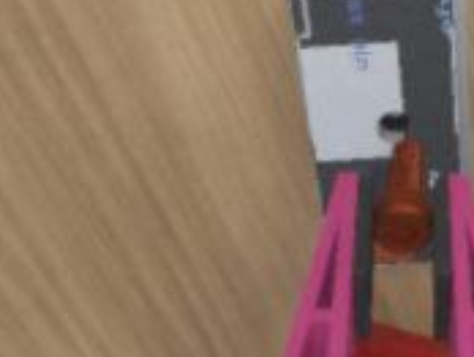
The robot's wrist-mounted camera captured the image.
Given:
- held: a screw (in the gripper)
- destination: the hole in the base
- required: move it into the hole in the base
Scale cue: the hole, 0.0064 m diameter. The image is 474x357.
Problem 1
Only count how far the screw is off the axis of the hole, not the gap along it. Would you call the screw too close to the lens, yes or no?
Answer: No
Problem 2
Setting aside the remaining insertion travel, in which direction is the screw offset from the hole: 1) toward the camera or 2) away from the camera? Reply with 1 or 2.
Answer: 2
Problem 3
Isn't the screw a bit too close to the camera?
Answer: No
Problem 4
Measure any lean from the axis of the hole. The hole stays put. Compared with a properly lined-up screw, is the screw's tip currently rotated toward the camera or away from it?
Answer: The tip is rotated 3° toward the camera.
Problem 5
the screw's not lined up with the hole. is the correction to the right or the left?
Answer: to the left
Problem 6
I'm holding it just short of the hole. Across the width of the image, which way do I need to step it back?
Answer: To the left.
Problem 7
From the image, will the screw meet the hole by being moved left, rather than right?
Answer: Yes
